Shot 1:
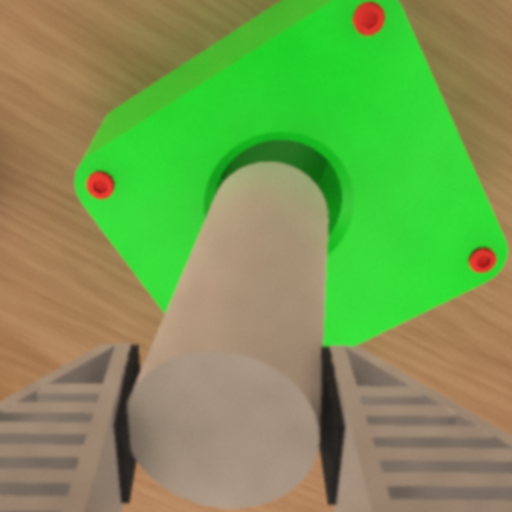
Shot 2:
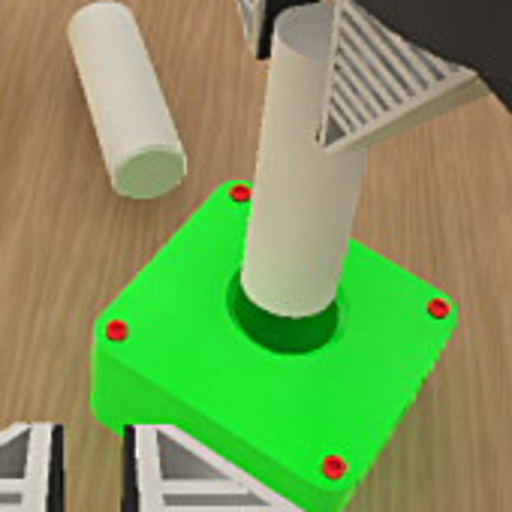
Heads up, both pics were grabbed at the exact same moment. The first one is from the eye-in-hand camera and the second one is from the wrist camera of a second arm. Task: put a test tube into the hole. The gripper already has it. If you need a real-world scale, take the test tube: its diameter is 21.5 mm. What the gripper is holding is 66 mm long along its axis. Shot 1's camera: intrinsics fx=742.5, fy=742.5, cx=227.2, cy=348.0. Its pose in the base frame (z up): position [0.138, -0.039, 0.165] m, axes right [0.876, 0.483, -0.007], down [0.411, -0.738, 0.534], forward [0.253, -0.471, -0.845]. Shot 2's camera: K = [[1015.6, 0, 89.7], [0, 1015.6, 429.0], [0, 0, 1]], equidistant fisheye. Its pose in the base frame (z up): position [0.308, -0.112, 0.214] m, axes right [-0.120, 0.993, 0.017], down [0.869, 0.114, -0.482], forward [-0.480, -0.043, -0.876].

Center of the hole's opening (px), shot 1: (278, 206)
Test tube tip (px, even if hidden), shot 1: (269, 217)
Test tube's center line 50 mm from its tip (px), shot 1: (237, 360)
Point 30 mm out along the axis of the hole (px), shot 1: (288, 278)
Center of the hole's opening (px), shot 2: (288, 304)
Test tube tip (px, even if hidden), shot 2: (288, 284)
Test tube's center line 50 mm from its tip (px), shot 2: (322, 101)
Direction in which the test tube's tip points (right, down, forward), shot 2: [0.01, 0.58, 0.81]
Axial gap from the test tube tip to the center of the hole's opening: 5 mm
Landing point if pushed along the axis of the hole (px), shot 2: (284, 297)
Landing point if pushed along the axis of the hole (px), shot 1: (268, 207)

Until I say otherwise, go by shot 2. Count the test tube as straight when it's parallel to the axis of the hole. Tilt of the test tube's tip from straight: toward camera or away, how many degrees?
Toward, 6°

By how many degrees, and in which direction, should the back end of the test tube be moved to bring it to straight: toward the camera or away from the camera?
6°, toward the camera

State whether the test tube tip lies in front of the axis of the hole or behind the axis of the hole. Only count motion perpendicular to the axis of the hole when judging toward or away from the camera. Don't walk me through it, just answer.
Behind

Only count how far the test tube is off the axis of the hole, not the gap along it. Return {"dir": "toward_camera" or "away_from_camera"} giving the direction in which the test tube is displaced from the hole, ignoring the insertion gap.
{"dir": "away_from_camera"}
